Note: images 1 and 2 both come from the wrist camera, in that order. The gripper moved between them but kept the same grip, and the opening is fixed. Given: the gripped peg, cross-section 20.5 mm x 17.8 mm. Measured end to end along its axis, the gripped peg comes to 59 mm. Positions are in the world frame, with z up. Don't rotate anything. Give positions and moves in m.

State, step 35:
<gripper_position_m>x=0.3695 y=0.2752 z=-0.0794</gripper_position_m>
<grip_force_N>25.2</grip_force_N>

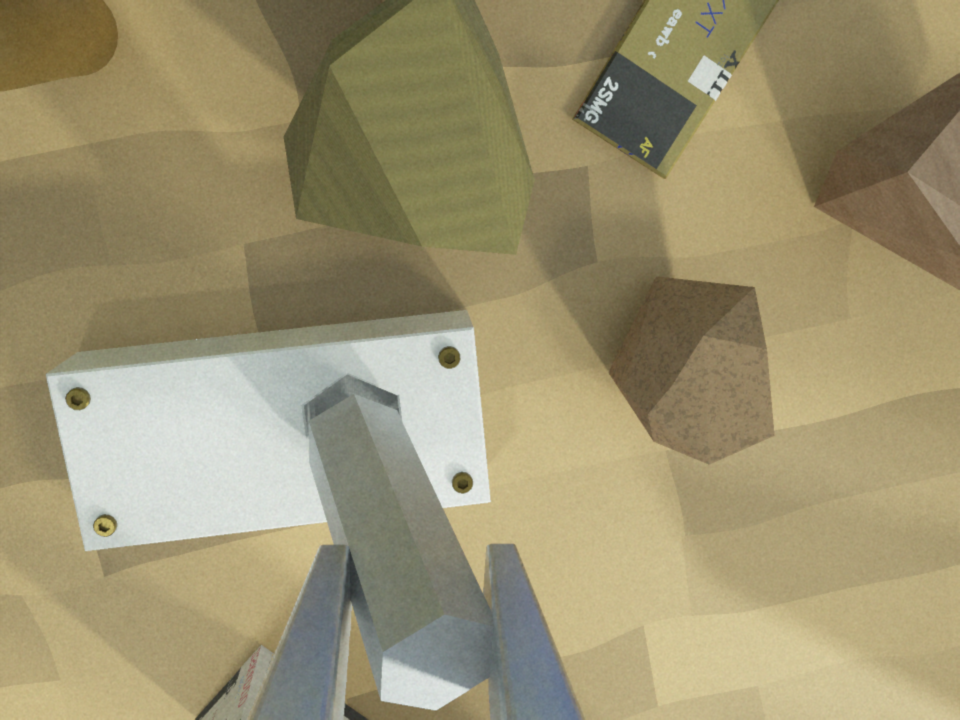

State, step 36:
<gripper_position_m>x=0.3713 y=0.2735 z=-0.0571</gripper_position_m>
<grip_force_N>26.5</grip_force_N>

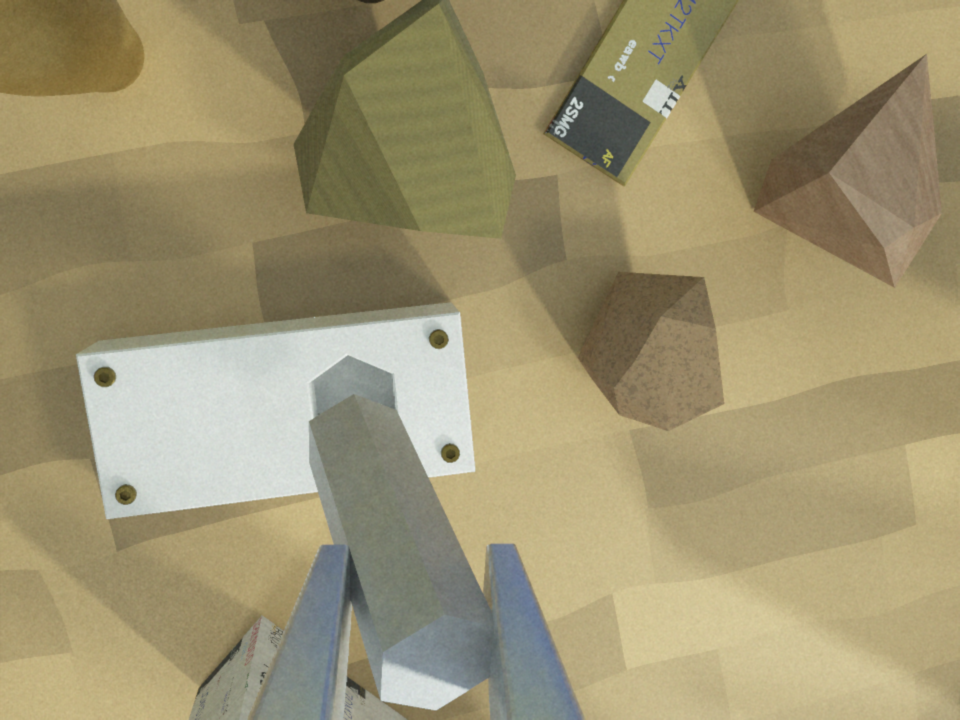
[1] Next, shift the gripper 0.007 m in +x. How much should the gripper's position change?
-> x=0.0070 y=0.0000 z=0.0000
